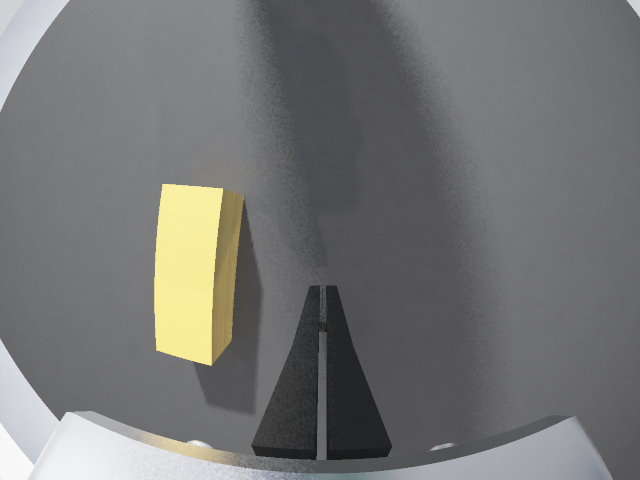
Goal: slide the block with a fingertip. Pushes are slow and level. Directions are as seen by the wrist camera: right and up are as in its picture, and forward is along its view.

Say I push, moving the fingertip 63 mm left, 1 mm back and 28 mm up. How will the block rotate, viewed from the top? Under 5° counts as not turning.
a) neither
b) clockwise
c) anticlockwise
c

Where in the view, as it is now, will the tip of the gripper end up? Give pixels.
(173, 220)

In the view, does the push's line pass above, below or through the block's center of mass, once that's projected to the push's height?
Above it

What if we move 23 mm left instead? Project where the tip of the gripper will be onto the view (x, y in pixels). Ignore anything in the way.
(264, 287)

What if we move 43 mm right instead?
(427, 286)

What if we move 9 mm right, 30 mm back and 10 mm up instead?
(355, 272)

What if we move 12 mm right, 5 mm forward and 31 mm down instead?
(349, 357)

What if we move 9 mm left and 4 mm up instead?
(300, 279)
